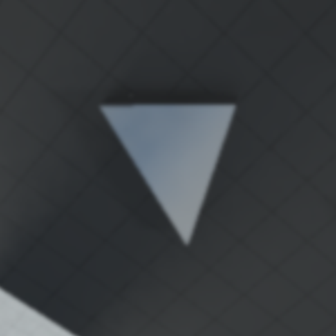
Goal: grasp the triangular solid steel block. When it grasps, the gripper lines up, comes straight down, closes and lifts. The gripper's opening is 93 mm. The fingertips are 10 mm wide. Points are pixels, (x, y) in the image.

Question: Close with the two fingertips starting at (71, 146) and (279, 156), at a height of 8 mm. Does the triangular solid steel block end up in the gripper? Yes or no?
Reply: Yes
